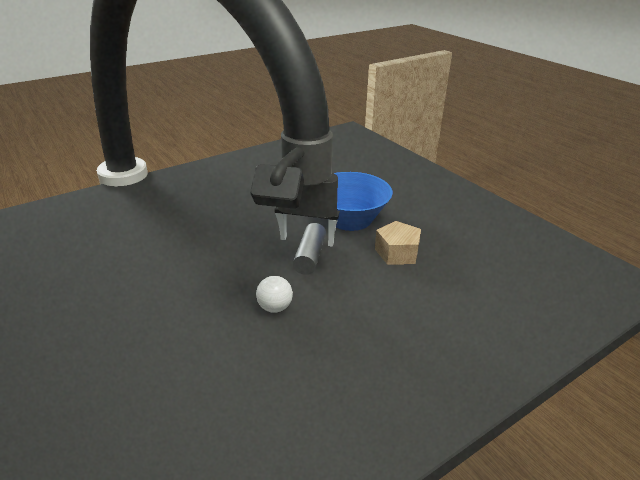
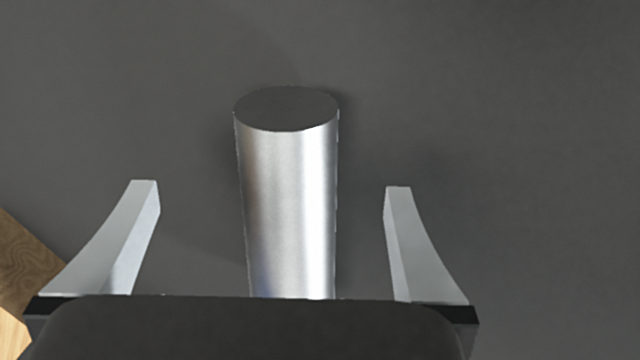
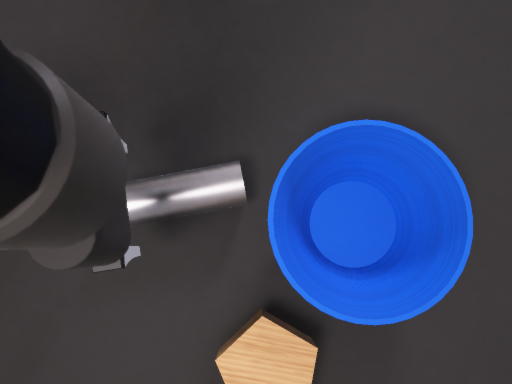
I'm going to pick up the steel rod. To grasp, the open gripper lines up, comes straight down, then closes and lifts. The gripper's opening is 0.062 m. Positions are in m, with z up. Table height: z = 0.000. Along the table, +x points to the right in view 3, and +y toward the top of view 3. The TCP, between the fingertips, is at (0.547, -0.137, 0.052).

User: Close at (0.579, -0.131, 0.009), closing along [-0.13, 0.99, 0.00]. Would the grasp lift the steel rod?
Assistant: Yes
